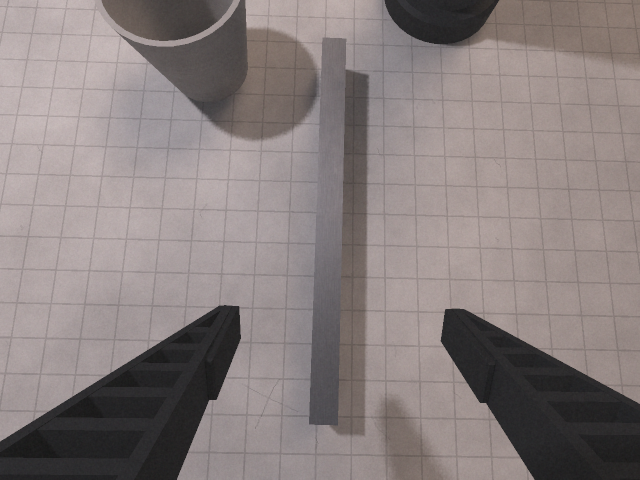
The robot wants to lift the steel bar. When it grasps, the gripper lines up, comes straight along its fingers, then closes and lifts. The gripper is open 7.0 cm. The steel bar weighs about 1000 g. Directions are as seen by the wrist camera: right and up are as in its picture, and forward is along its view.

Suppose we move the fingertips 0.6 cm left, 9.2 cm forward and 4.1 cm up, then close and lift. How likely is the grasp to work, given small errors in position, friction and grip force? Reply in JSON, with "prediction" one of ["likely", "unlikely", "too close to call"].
{"prediction": "too close to call"}

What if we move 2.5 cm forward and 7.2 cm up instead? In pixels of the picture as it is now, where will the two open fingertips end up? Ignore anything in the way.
[255, 135] and [419, 139]

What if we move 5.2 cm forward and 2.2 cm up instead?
[265, 253] and [403, 255]

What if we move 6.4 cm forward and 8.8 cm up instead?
[269, 129] and [398, 132]

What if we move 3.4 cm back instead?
[205, 358] and [495, 362]

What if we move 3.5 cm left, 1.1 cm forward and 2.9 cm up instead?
[154, 238] and [338, 241]

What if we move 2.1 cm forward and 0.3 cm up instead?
[252, 301] and [423, 304]

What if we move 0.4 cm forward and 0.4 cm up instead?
[243, 308] and [438, 311]

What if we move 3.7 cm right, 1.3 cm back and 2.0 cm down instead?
[350, 396] and [576, 399]
